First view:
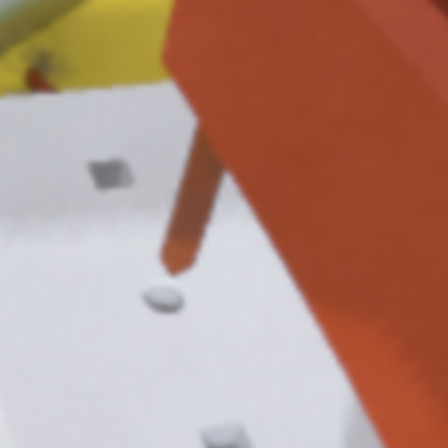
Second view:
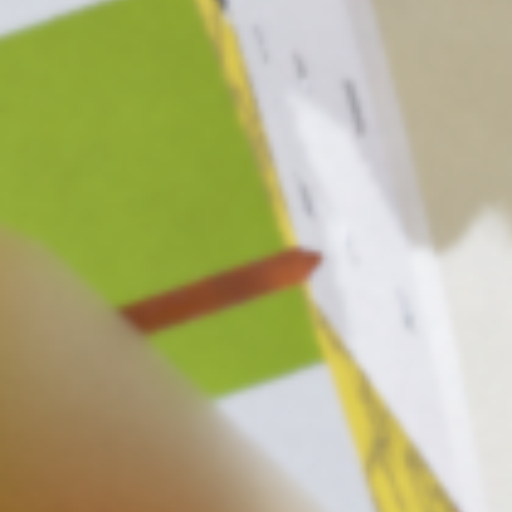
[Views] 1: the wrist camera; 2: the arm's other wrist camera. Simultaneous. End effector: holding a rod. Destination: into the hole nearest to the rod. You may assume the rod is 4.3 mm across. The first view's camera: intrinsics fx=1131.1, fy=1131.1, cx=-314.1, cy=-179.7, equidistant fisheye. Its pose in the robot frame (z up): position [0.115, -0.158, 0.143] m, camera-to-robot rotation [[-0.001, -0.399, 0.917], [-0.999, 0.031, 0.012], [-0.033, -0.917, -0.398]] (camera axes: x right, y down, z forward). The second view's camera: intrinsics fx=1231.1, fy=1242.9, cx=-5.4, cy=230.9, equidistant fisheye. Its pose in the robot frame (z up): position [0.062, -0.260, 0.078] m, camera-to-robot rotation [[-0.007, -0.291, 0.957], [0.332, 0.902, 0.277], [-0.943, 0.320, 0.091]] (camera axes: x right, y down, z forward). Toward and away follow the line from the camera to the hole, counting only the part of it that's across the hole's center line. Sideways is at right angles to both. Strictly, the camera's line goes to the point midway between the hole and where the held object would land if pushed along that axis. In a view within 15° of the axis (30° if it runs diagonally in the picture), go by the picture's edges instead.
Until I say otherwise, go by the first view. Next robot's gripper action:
It's lined up and straight, so slide it straight in.
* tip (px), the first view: (172, 274)
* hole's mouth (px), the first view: (165, 295)
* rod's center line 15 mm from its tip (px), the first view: (205, 168)
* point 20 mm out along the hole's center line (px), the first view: (208, 156)
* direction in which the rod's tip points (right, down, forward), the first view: [0.03, 0.92, 0.40]
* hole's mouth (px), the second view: (349, 246)
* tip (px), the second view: (322, 256)
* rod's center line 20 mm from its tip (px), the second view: (157, 313)
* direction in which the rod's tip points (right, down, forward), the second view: [0.94, -0.32, -0.09]
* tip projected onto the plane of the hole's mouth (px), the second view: (349, 246)
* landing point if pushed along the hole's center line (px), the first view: (165, 295)
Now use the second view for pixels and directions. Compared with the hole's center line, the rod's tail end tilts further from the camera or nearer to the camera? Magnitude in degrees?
0.0 degrees
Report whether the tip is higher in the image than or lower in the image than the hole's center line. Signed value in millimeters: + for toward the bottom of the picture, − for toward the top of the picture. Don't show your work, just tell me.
0.0
